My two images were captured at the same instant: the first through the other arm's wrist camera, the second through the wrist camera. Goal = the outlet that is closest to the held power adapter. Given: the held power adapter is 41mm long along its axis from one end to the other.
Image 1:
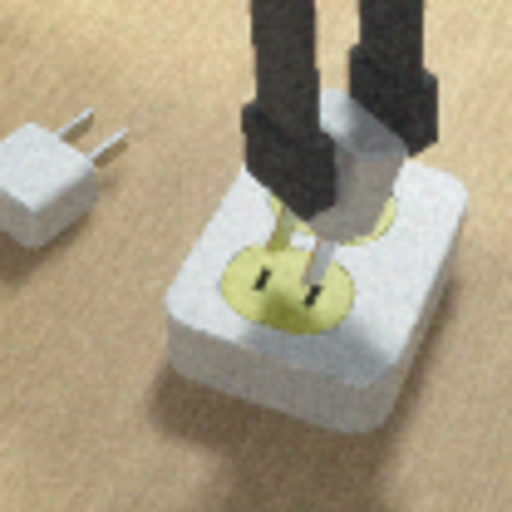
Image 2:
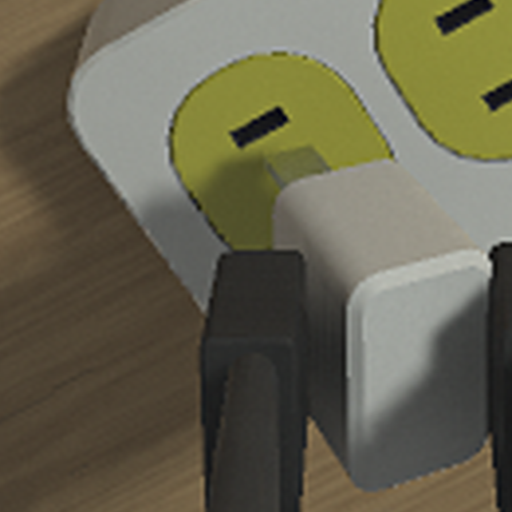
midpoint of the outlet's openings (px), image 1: [287, 287]
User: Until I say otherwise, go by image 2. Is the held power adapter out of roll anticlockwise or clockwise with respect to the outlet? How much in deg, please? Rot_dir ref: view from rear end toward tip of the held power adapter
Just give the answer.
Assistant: 29.4° clockwise
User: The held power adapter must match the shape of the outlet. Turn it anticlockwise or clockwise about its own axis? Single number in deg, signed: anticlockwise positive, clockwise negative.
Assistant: 29.4
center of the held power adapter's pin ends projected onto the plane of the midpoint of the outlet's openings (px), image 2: [288, 170]
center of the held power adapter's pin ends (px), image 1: [292, 268]
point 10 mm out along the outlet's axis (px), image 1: [289, 259]
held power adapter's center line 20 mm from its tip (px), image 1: [320, 199]
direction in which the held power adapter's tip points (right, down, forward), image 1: [-0.31, 0.86, 0.41]
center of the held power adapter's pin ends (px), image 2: [287, 199]
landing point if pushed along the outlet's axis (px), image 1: [291, 288]
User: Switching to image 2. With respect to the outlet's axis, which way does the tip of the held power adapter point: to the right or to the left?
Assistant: left
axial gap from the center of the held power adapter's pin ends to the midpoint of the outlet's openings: 0.008 m
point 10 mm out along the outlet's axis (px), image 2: [284, 204]
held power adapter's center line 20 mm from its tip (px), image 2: [348, 277]
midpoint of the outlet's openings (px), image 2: [285, 164]
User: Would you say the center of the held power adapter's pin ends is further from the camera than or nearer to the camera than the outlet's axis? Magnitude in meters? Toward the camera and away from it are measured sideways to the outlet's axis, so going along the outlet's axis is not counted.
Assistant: 0.001 m further
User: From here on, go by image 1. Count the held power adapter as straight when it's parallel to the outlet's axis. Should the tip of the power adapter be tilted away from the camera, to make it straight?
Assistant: Yes
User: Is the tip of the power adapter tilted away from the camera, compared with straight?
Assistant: No
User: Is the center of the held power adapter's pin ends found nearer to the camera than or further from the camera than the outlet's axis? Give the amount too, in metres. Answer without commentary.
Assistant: 0.000 m
